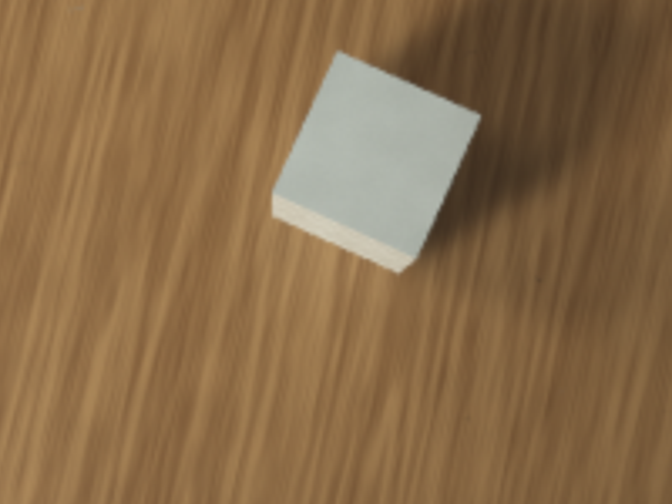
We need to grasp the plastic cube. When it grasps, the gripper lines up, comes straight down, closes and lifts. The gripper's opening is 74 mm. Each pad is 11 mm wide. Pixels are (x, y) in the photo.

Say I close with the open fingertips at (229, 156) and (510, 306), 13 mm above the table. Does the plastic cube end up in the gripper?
Yes.
